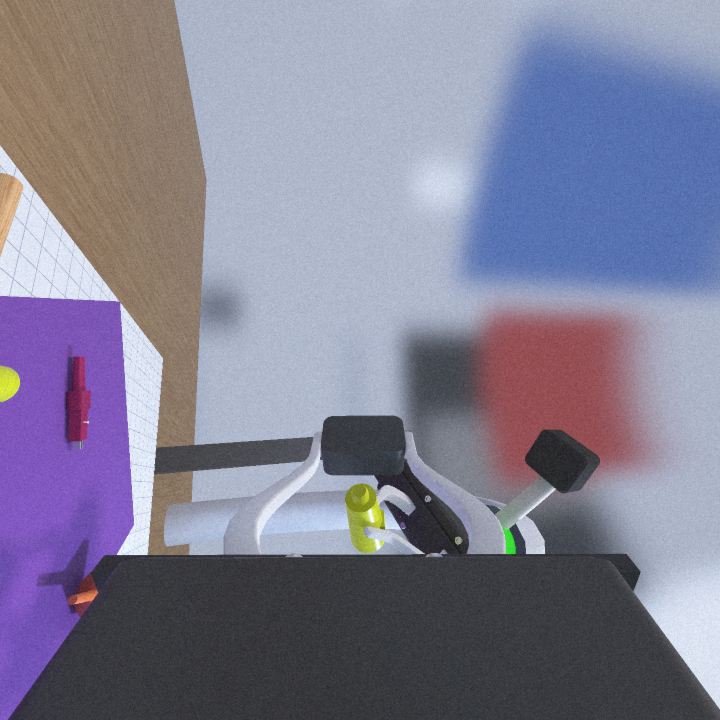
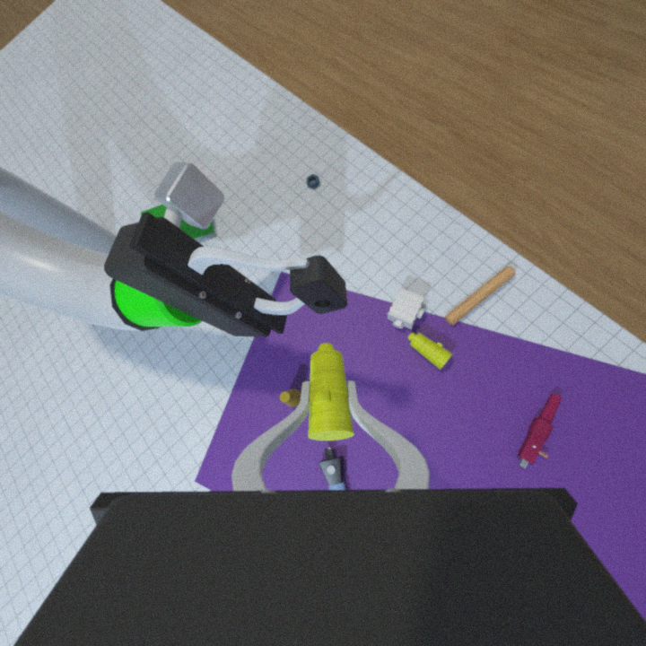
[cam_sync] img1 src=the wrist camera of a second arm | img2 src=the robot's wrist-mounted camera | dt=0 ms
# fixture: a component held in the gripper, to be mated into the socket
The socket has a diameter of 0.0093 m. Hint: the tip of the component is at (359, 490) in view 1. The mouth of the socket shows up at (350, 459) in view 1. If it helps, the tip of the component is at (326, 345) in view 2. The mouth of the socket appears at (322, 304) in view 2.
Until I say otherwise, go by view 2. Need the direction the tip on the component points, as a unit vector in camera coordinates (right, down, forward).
[-0.05, -0.86, 0.52]
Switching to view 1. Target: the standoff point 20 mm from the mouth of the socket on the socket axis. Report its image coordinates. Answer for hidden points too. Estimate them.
(351, 486)
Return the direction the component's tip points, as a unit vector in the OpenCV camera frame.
[-0.11, -0.79, -0.61]
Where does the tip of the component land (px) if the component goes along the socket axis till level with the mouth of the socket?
(358, 454)
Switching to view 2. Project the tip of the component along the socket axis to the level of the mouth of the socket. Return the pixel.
(323, 300)
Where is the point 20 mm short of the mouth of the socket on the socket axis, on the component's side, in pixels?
(324, 336)
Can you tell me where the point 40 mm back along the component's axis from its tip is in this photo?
(330, 422)
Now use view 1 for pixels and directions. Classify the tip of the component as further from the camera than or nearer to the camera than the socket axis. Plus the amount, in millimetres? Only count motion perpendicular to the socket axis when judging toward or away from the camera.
Further, 2.5 mm
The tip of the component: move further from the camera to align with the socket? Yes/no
No
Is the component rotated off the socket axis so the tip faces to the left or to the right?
Left
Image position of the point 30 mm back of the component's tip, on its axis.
(365, 520)
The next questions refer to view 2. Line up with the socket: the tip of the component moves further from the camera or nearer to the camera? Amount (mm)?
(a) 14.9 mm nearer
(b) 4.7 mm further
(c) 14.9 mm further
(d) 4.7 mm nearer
b
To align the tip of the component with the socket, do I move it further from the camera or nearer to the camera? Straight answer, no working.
Further
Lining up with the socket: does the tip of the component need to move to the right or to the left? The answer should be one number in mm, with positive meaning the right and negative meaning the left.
-0.7
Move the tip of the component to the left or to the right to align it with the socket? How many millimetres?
Left, 0.7 mm
